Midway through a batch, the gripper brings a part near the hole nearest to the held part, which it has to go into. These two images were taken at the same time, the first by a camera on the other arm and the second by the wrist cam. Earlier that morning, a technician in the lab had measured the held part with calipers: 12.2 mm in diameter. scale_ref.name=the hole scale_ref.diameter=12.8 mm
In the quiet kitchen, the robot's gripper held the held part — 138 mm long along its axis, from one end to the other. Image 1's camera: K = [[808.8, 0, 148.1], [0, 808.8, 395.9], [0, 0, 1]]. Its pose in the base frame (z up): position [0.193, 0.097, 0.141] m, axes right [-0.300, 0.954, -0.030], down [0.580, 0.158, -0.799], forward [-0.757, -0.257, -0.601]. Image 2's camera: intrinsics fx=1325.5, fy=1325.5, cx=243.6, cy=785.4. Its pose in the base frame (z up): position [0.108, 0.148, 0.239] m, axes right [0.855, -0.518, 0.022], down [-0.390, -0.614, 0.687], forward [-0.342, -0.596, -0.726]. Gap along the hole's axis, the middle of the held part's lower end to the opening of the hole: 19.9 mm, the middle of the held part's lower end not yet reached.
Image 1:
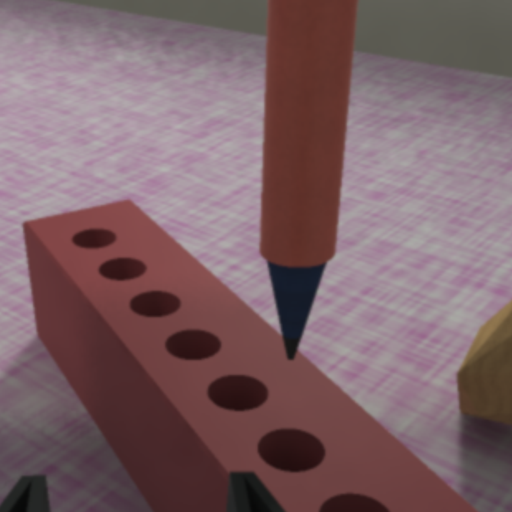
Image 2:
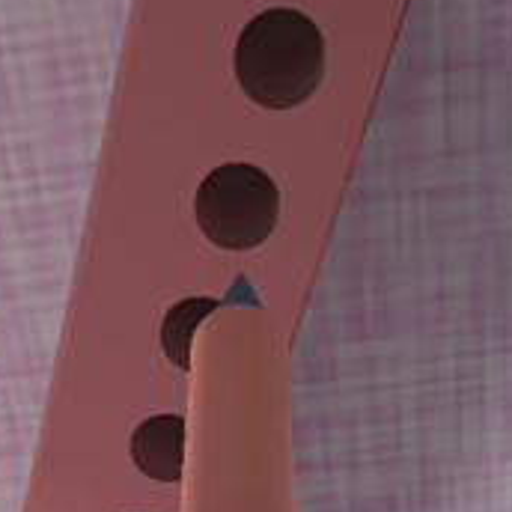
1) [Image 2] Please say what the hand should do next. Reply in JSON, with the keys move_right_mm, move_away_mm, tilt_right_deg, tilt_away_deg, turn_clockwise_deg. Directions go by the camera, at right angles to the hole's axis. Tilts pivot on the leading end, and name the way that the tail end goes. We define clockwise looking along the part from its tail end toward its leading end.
{"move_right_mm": 0.0, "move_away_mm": -2.0, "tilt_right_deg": 2, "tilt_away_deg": -3, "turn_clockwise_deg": 0}
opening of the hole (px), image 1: [291, 449]
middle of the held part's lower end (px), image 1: [290, 358]
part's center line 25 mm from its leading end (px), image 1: [298, 224]
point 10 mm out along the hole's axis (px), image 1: [295, 407]
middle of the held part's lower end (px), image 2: [240, 276]
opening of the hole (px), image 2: [237, 207]
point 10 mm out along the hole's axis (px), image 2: [238, 233]
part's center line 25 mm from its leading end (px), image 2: [239, 369]
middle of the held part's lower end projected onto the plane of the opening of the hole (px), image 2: [238, 221]
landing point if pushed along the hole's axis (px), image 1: [282, 444]
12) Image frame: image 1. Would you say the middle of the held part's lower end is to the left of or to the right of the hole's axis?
left
